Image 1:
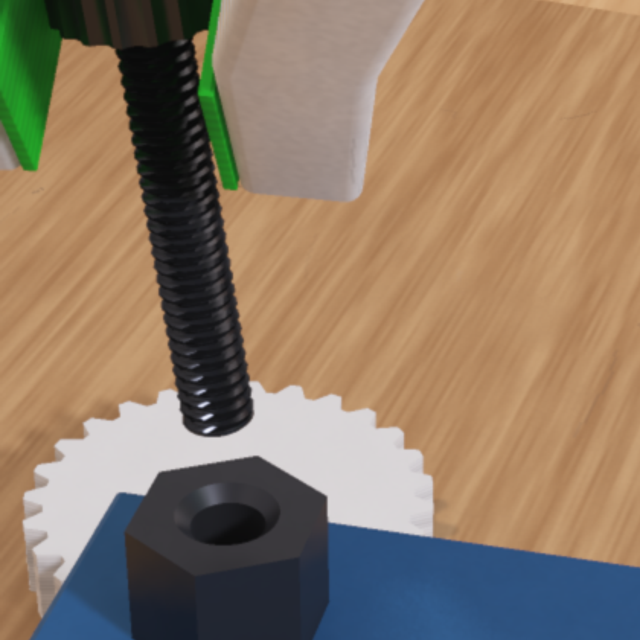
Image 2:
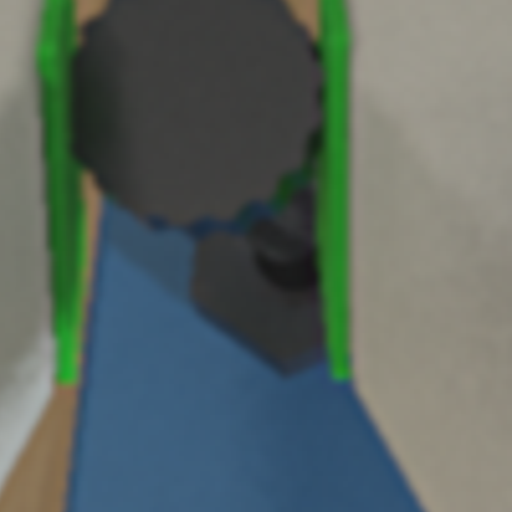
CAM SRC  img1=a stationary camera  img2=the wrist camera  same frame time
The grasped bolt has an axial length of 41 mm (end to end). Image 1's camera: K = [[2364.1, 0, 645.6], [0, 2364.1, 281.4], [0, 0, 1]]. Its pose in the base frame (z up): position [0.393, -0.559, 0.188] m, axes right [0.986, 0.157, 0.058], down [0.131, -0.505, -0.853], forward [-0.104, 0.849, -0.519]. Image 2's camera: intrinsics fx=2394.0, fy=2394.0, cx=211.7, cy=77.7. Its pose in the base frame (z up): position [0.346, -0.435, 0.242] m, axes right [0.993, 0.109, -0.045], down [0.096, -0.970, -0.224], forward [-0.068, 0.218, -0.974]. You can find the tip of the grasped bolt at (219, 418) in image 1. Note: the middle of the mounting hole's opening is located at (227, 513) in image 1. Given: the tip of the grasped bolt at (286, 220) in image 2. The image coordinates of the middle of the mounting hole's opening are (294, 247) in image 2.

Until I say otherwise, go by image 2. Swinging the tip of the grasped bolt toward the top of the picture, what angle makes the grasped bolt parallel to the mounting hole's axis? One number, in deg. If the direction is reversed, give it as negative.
0
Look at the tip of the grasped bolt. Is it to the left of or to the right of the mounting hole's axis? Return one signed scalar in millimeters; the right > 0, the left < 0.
-0.5
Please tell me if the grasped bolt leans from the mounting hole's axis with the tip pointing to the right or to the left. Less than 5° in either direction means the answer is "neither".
Right
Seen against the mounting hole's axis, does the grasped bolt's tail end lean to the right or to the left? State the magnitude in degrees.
6° left
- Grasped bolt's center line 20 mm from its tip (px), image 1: (181, 203)
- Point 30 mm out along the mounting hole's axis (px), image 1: (214, 198)
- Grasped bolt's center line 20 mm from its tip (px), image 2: (246, 167)
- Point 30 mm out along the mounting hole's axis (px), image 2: (288, 171)
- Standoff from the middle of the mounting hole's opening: 9.1 mm
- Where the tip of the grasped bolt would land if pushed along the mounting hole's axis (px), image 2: (287, 240)
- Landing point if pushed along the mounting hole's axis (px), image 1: (223, 509)
